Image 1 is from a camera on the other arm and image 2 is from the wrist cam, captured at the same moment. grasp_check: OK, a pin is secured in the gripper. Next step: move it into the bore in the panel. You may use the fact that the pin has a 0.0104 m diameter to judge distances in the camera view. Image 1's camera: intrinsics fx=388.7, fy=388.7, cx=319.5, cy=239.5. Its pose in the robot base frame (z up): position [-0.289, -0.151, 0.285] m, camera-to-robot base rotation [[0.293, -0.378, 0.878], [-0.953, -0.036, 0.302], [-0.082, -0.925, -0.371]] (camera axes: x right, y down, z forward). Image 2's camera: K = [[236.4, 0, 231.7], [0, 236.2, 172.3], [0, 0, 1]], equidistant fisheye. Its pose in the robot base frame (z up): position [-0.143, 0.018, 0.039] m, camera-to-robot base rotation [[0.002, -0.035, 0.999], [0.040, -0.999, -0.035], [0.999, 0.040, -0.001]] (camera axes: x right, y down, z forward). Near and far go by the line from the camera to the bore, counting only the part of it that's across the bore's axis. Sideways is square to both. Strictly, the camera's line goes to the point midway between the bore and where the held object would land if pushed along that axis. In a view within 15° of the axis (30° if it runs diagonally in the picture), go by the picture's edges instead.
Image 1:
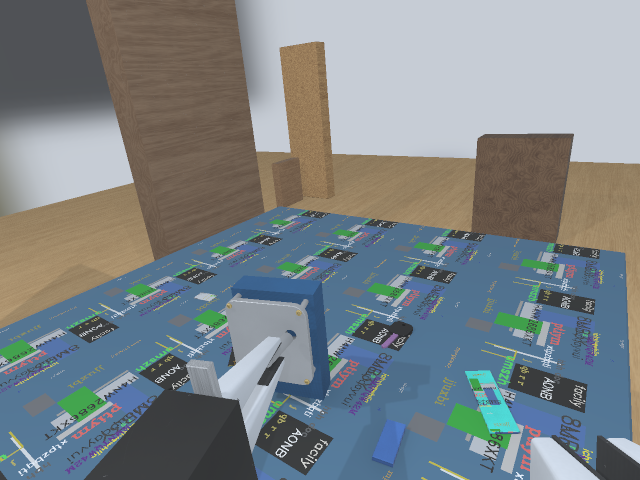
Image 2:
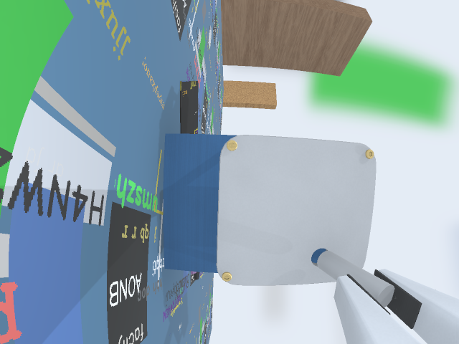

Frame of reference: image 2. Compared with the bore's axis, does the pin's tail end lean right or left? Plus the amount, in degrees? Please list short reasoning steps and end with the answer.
Tip at (325, 260)
30 mm back along its center line: (364, 284)
If it were straight, that would be at (351, 287)
The difference has a component of 11.4 px right
At about 2.51 px/mm, that's 11.4 / 2.51 = 4.5 mm
Its tail end leans asin(4.5 / 30) = 9° that way, so its tip points left
So: 9° right
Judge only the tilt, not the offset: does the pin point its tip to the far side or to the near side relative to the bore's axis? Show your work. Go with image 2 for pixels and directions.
Tip at (325, 260)
30 mm back along its center line: (364, 284)
If it were straight, that would be at (351, 287)
The difference has a component of 8.2 px to the far side
At about 1.7 px/mm, that's 8.2 / 1.7 = 4.8 mm
Its tail end leans asin(4.8 / 30) = 9° that way, so its tip points to the near side
So: Near side
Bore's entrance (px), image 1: (290, 335)
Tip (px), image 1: (287, 338)
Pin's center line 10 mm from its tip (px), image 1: (282, 343)
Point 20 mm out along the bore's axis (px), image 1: (281, 349)
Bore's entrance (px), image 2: (320, 257)
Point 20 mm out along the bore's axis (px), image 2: (335, 273)
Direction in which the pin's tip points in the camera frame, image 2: [-0.22, -0.04, 0.97]
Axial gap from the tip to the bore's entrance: 5.7 mm
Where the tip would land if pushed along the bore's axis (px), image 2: (321, 256)
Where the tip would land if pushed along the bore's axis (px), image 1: (289, 334)
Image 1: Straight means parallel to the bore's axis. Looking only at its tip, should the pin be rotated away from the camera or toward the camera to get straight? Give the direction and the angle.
Toward the camera, 11°
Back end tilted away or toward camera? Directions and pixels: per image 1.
toward
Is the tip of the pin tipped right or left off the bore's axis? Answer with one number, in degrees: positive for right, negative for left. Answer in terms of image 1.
7
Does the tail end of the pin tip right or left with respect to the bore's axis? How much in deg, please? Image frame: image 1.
7° left
